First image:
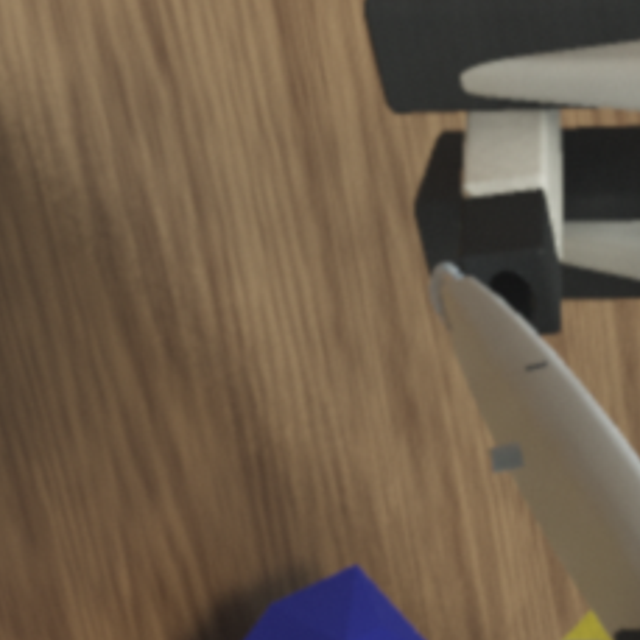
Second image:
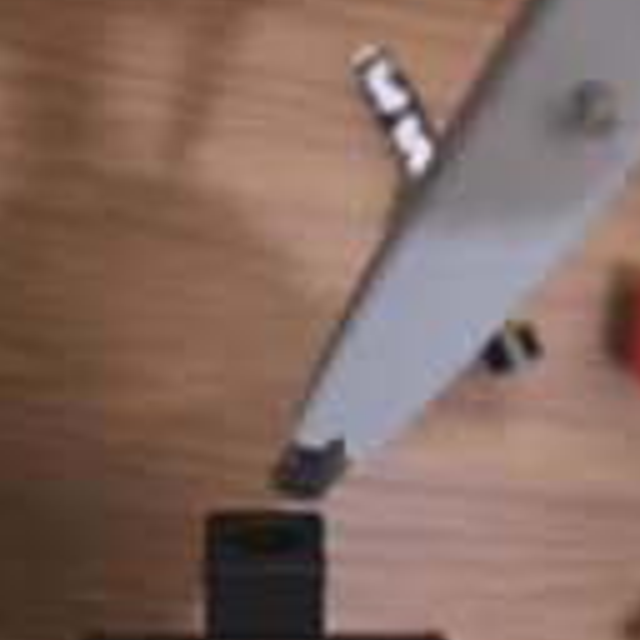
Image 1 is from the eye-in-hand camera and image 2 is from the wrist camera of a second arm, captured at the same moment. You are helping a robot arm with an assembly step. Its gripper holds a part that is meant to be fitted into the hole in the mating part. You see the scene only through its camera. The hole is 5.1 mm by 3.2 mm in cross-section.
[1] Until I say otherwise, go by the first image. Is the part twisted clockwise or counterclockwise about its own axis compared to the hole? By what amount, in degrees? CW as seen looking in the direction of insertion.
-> 2° clockwise
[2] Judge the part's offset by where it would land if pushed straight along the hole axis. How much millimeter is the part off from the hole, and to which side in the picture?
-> 4 mm to the left
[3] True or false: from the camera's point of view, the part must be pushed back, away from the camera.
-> True
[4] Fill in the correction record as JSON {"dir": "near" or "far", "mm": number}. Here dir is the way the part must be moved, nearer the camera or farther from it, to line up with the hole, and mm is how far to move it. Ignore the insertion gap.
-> {"dir": "far", "mm": 1}
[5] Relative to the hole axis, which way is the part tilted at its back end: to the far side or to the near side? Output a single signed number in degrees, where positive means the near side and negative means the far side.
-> 24
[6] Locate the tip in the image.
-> (447, 292)
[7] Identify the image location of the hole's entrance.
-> (510, 299)
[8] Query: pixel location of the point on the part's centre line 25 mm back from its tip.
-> (524, 404)
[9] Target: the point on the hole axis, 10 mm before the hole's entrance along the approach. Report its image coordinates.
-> (508, 393)
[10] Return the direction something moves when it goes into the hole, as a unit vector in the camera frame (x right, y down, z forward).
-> [0.00, -0.65, 0.76]
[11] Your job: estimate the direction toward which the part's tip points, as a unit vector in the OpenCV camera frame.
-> [-0.23, -0.29, 0.93]
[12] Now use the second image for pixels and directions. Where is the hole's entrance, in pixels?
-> (265, 537)
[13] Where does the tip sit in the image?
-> (296, 486)
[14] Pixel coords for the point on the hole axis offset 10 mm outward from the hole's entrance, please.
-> (265, 418)
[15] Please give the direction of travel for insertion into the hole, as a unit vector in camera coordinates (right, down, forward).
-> [0.00, 0.86, 0.50]
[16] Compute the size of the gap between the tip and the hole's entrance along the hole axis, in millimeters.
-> 1
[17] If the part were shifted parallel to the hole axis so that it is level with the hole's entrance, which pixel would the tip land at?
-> (296, 497)
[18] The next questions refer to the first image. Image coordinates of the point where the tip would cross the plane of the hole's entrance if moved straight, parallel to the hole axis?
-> (448, 283)
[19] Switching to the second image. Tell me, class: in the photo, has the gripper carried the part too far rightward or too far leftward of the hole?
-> It has carried it too far rightward.
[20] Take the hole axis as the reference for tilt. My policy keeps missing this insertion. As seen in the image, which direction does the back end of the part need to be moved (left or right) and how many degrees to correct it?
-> Left, 21 degrees
